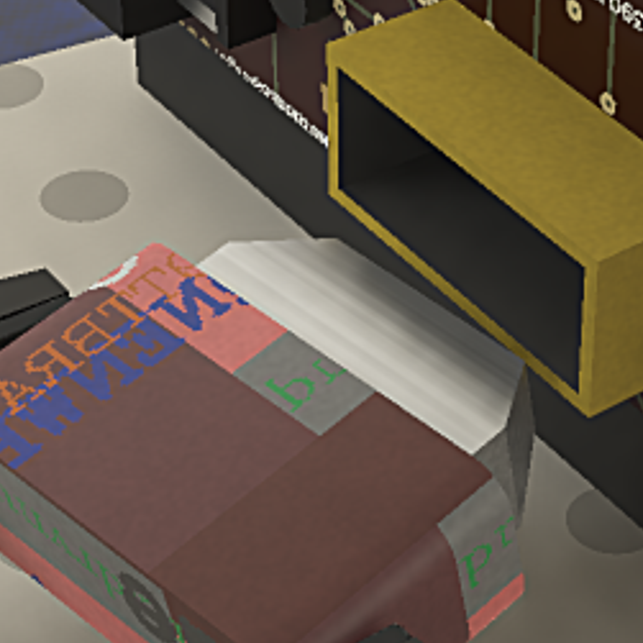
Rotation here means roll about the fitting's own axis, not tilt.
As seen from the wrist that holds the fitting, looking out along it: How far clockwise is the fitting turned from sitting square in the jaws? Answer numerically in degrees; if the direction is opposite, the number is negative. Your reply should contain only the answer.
1

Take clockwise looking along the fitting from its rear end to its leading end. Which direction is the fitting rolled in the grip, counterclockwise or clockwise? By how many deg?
clockwise, 1°

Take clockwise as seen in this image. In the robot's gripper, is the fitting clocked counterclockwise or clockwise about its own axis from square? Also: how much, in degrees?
clockwise, 1°
